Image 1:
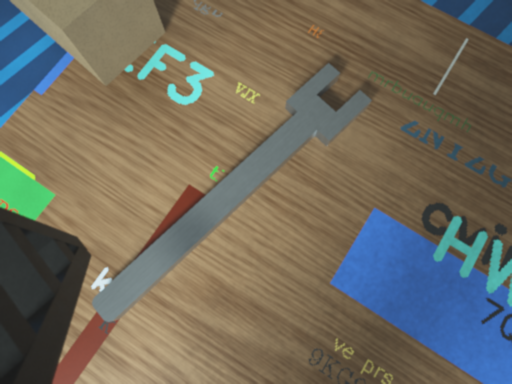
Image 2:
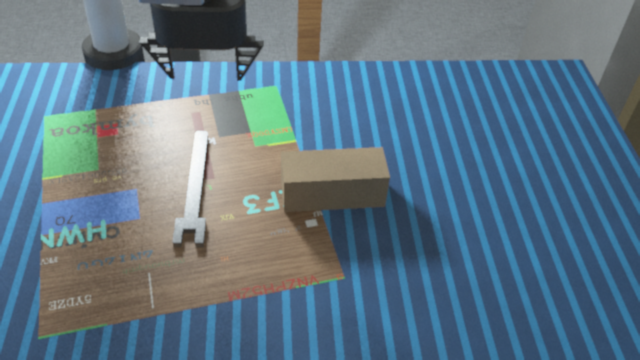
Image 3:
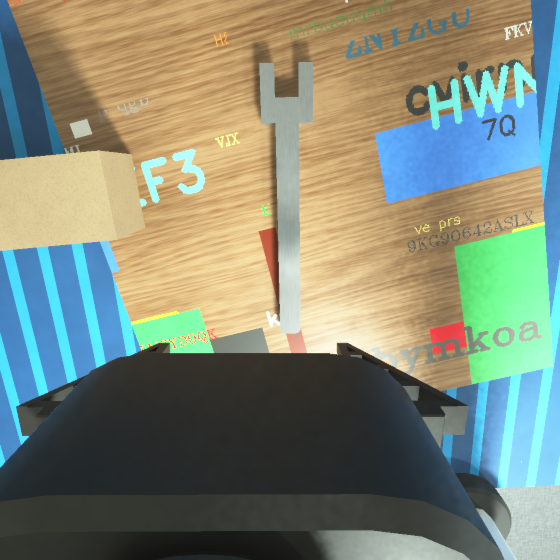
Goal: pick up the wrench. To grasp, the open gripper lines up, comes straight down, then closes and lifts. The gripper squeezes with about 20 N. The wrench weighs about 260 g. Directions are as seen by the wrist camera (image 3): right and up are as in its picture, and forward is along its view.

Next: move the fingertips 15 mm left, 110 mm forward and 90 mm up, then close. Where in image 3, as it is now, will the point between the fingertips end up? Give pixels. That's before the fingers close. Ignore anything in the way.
[243, 196]

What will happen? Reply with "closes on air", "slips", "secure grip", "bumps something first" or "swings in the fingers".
bumps something first

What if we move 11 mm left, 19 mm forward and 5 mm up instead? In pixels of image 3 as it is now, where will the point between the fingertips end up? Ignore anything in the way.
[233, 329]

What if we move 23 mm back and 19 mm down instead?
[249, 407]

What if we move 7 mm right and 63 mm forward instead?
[272, 328]

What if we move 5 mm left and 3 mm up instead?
[241, 339]

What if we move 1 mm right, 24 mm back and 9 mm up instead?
[251, 333]

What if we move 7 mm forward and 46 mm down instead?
[254, 444]

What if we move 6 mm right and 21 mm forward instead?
[269, 339]

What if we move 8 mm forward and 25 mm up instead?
[254, 288]
